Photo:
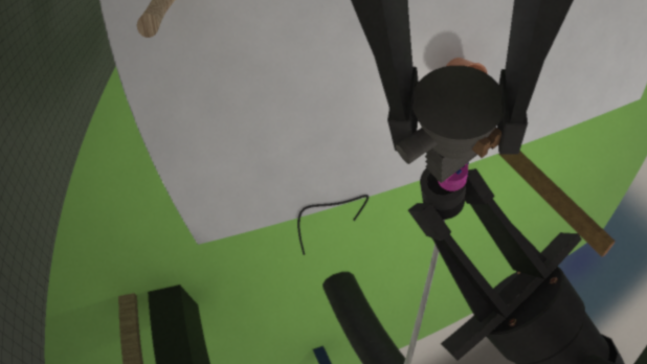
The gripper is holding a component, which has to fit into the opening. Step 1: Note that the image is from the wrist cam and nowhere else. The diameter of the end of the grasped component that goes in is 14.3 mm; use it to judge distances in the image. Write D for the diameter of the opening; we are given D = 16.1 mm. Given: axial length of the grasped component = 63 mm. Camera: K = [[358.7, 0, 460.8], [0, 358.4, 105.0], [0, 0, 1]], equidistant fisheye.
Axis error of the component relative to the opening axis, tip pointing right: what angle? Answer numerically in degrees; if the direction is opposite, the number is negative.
-2

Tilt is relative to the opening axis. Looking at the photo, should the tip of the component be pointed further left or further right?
It should be pointed further right.

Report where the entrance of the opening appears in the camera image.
(443, 180)

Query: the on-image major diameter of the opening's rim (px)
31 px

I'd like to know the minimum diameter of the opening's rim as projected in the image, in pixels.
27 px

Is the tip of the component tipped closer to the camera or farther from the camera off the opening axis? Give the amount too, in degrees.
farther, 4°

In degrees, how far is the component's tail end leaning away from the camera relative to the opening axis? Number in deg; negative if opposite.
-4

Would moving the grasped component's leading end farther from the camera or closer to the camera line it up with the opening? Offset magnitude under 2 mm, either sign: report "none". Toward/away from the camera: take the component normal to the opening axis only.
farther

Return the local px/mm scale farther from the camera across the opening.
1.7

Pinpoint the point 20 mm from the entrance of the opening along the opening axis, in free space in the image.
(442, 160)

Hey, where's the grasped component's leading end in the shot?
(452, 178)

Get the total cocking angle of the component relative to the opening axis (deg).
5°

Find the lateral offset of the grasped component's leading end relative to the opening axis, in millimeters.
5.4 mm
